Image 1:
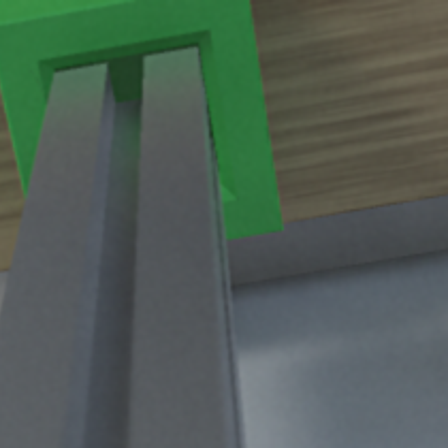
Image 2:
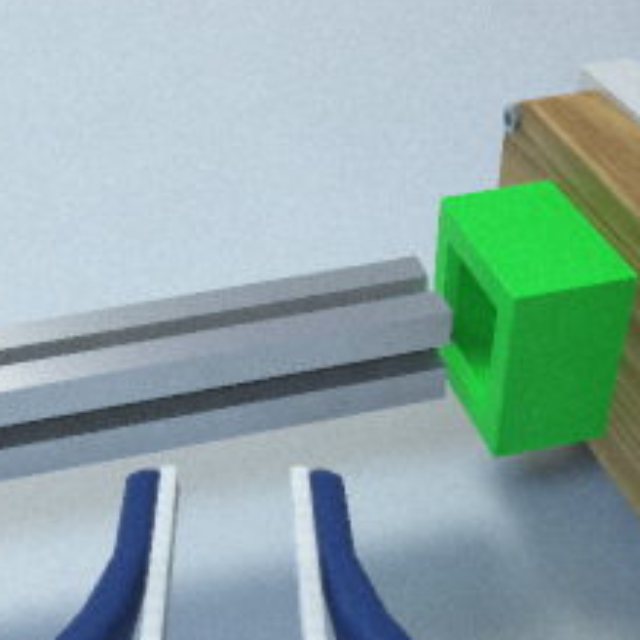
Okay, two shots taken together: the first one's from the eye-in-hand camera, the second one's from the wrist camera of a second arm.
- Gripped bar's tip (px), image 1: (139, 131)
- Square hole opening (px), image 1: (139, 131)
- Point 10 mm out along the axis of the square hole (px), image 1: (138, 150)
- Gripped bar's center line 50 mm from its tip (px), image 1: (133, 248)
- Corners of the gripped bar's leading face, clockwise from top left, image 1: (54, 72), (197, 46), (220, 187), (83, 211)
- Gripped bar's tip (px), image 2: (430, 326)
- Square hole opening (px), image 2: (466, 327)
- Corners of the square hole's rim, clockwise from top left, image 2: (451, 254), (492, 312), (481, 401), (443, 341)
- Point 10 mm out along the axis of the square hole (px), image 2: (417, 336)
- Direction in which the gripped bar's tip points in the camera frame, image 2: [0.97, -0.19, 0.13]
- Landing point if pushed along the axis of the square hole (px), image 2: (467, 319)
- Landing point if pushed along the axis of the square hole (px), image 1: (139, 116)
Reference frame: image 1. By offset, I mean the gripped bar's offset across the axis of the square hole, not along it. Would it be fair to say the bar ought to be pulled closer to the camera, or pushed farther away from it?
pushed
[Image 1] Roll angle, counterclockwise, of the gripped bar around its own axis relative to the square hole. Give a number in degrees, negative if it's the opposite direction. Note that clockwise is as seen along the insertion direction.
0
